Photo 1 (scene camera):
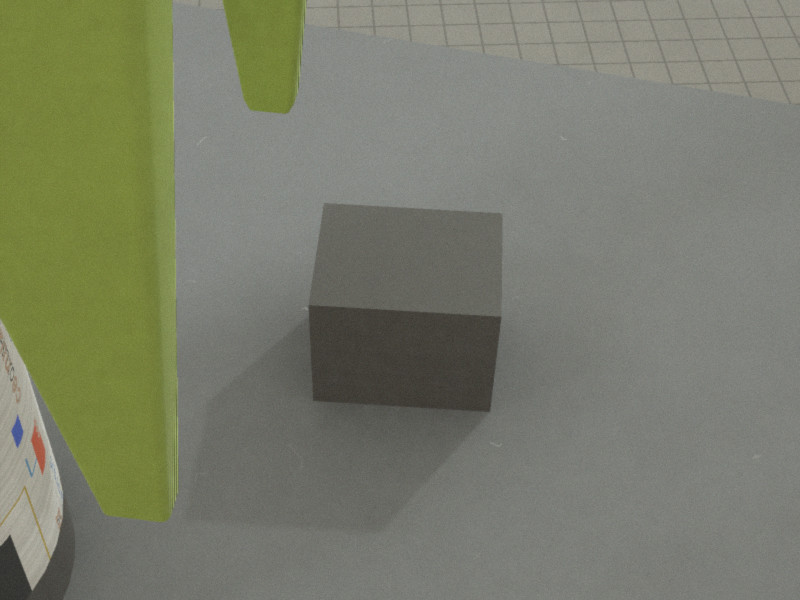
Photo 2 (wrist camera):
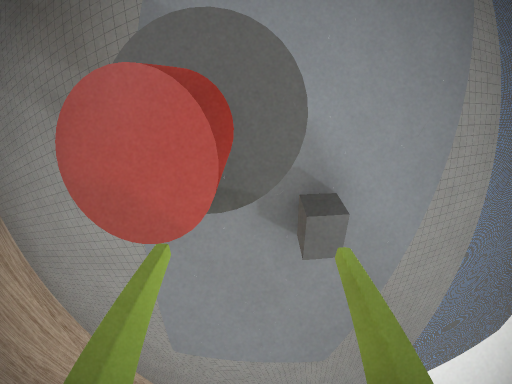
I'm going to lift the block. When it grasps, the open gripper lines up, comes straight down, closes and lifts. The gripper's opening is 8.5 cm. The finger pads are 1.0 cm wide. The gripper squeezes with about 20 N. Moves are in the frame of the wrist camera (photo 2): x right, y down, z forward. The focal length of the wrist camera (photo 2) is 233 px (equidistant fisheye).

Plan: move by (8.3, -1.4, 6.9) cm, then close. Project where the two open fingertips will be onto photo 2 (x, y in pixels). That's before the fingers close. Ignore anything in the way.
(305, 211) and (395, 211)

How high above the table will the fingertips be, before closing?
1.1 cm

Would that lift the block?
No
